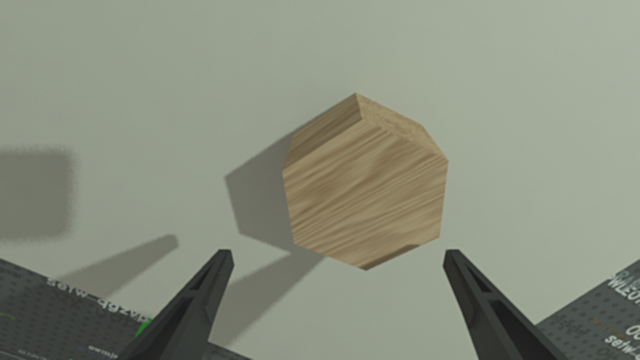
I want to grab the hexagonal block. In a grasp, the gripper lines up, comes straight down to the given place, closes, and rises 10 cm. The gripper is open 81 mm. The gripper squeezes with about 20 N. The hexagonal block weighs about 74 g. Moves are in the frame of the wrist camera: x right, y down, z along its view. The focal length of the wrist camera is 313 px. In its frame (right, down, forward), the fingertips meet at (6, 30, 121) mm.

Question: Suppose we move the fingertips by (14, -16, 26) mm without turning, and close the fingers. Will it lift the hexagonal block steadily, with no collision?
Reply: Yes.
